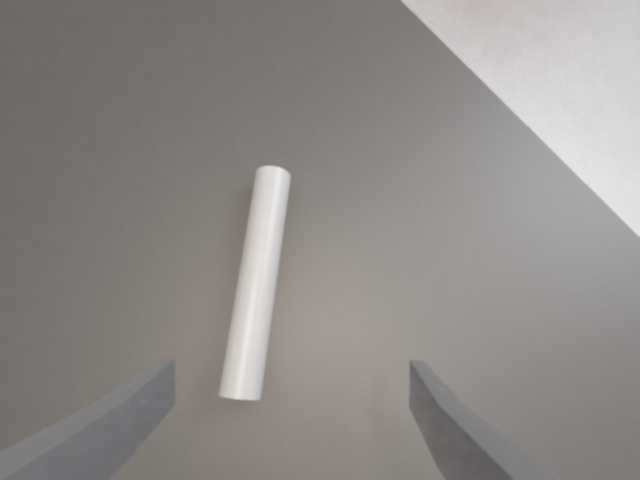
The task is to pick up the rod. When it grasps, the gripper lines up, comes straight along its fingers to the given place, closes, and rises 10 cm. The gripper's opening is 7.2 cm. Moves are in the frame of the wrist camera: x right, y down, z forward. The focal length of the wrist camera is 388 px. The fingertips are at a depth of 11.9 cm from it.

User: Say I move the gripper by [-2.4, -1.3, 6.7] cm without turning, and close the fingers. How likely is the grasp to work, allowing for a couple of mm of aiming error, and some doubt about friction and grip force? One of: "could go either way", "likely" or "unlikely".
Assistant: likely
